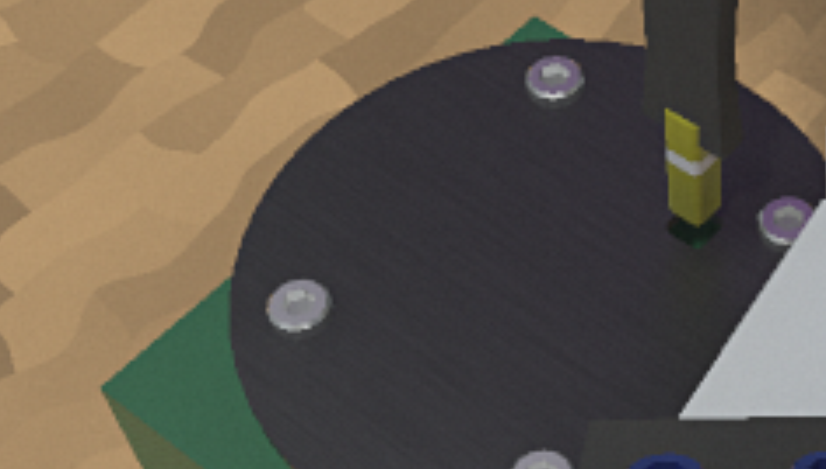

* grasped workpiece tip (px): [695, 205]
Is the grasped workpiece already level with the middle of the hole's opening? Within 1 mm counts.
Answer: no
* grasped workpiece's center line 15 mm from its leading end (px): [692, 117]
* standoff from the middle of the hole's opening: 3.9 mm
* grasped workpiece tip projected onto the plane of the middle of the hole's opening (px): [696, 226]
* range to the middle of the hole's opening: 20.6 cm
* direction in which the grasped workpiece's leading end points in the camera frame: [-0.02, 0.60, 0.80]
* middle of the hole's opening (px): [694, 225]
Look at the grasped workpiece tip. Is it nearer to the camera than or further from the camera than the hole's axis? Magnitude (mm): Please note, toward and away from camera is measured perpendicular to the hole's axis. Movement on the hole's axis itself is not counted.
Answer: nearer, 0.2 mm
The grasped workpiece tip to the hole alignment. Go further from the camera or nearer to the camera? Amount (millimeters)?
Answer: further, 0.2 mm
